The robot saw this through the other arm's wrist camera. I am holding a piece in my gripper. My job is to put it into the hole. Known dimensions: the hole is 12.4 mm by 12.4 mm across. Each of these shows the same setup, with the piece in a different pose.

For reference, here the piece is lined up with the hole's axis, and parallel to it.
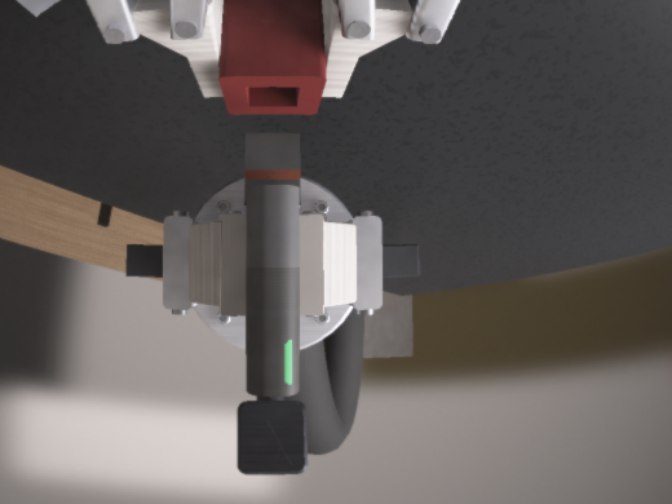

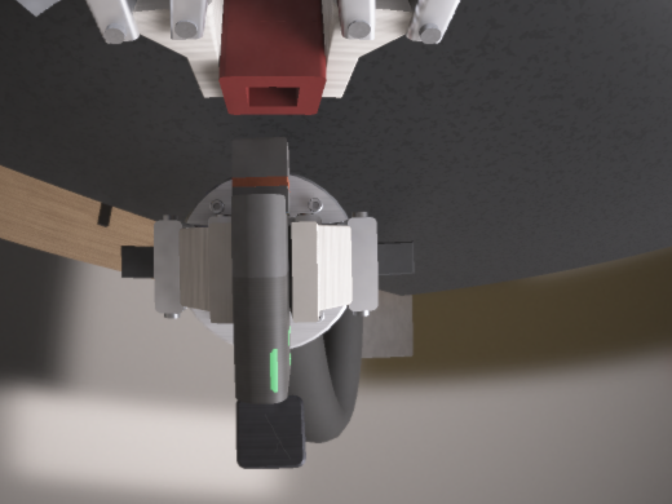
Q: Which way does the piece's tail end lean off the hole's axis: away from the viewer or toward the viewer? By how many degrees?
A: away, 2°
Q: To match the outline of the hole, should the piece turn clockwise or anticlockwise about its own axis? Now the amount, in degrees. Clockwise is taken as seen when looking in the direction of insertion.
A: clockwise, 4°
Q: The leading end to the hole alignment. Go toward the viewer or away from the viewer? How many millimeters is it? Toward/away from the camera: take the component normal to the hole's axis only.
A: away, 1.0 mm
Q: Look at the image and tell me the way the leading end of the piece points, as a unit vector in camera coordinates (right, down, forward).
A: [-0.02, -0.99, 0.11]
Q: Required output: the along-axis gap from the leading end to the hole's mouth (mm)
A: 12.1 mm

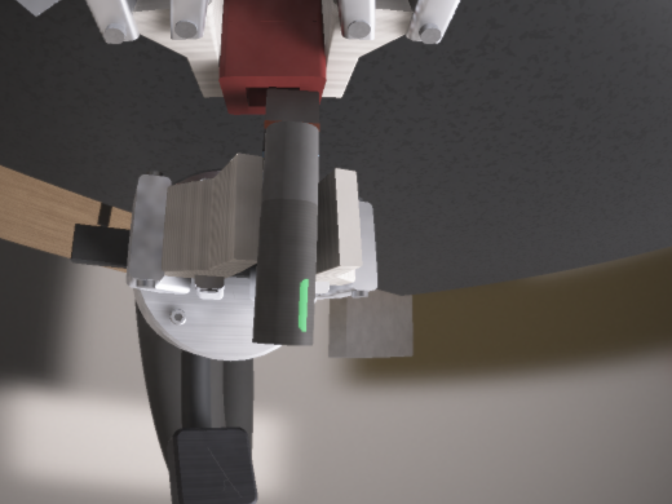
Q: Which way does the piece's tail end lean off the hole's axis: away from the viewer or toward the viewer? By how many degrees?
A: toward, 10°
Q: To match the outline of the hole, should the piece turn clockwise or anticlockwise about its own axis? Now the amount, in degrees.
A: 0°
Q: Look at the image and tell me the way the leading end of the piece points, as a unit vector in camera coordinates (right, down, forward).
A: [0.06, -0.95, 0.32]
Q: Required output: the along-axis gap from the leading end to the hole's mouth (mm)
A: 1.5 mm

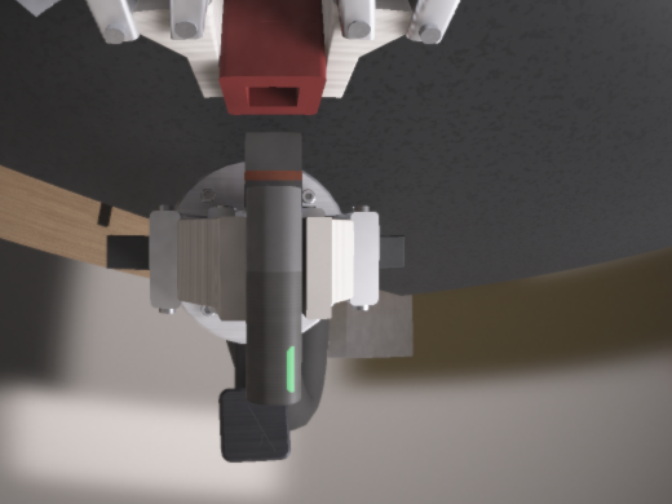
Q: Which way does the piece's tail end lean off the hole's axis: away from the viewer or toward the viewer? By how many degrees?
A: 0°
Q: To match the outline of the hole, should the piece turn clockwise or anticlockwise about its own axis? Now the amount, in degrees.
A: anticlockwise, 1°
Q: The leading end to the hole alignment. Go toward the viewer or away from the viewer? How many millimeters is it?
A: away, 2.7 mm
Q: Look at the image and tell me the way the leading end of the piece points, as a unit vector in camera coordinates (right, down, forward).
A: [0.00, -0.99, 0.14]
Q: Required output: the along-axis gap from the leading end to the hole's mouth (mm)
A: 11.5 mm
